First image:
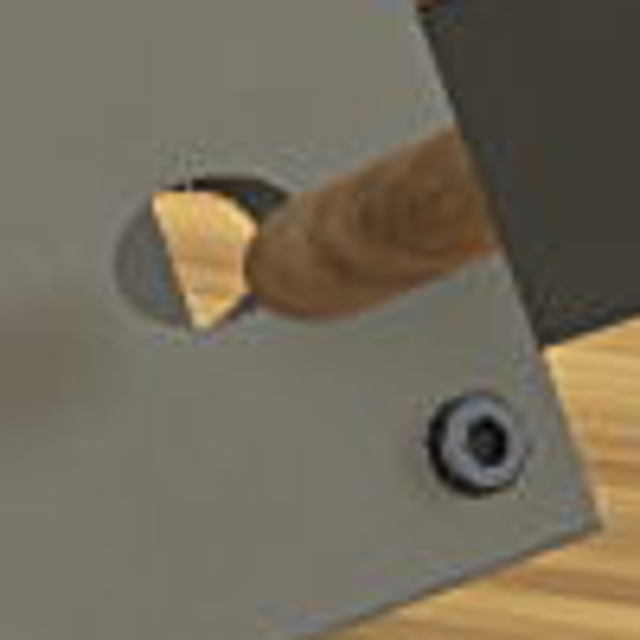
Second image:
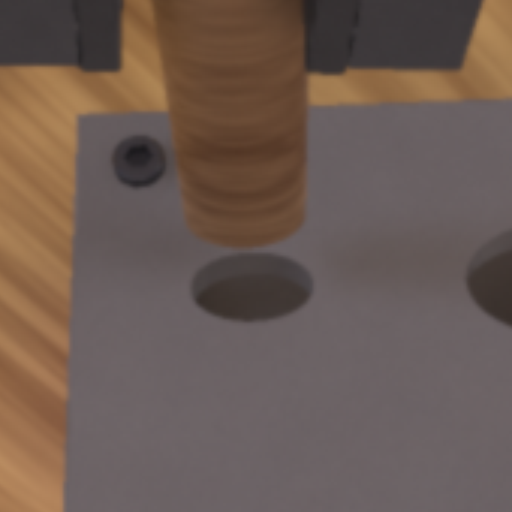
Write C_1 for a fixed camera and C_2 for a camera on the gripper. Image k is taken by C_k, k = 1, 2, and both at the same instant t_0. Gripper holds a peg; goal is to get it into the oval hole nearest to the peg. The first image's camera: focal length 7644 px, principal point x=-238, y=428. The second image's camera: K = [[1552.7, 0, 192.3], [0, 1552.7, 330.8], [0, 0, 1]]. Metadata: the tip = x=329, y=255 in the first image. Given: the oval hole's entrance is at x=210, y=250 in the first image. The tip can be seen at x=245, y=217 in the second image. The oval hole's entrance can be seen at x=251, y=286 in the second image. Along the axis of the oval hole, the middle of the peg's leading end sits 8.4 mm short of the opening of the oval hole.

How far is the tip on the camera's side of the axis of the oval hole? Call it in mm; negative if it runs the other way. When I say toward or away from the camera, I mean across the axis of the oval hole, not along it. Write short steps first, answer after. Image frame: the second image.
The second image: tip at x=245, y=217, oval hole at x=251, y=286
The first image: tip at x=329, y=255, oval hole at x=210, y=250
Let g be the gap along the axis, d the offset away from the second image's camera, and s the offset to the right in the second image
s ≈ -0.1 mm
In the second image it looks 5.3 mm out along the axis: 0.44 g + 0.9 d = 5.3
In the first image it looks 4.7 mm out along the axis: 0.53 g + 0.06 d - 0.85 s = 4.7
Solving: g = 8.5 mm, d = 1.7 mm
=> -1.7
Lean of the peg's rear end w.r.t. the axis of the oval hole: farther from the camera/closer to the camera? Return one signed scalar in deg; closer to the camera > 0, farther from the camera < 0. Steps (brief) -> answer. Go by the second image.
If it were straight, the peg would be seen about 29° from end-on
It's seen about 25° from end-on
Its rear end leans 29 - 25 = 4° closer to the camera, so its tip points farther from the camera
=> 4
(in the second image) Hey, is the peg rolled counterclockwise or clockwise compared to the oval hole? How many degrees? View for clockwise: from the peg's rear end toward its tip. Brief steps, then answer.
Across its tip, its midline runs from x=190, y=218 to x=299, y=215
Matched to the oval hole, that would run from x=190, y=218 to x=299, y=215
So it's rolled about 0°
=> 0°
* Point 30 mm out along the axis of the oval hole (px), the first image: x=596, y=123
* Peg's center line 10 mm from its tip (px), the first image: x=451, y=200
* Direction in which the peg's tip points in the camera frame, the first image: [-0.43, 0.20, 0.88]
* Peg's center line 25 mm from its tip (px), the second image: x=233, y=42
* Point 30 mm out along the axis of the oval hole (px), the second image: x=236, y=75
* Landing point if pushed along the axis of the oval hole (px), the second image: x=248, y=267
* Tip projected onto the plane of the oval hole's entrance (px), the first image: x=227, y=288
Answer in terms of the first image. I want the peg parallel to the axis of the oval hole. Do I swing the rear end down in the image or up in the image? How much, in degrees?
Down, 4°
